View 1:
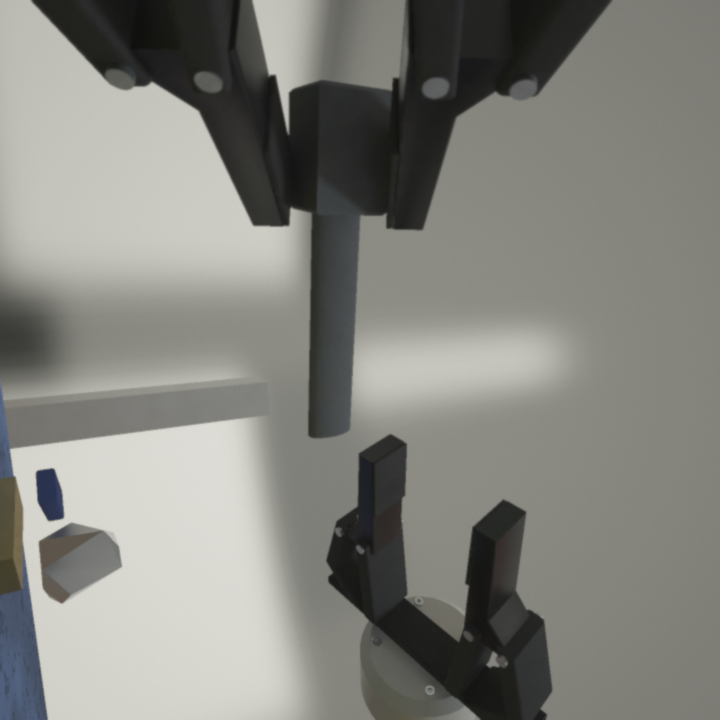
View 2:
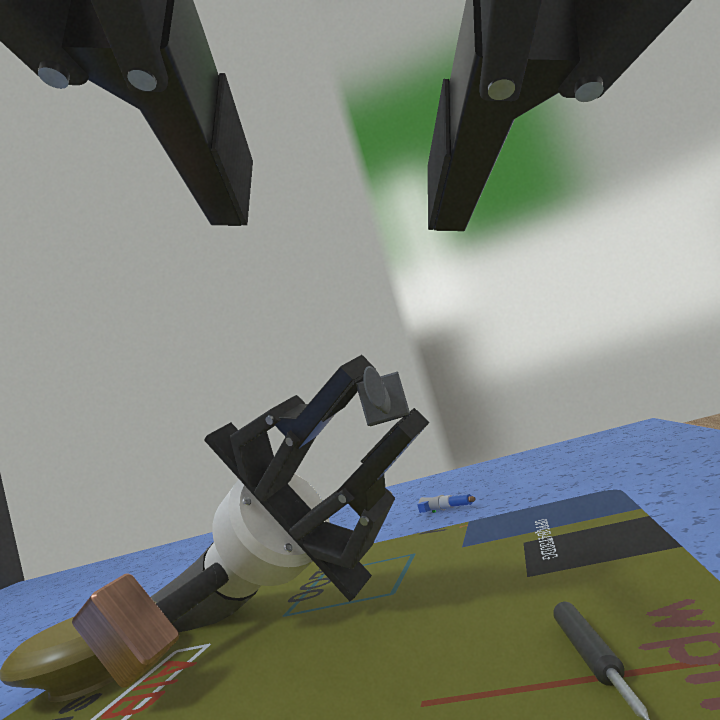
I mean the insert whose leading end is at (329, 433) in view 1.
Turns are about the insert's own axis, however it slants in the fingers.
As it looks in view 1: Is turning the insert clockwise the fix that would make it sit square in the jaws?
yes

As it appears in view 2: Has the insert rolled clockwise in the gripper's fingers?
yes

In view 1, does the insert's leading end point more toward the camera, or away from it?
away
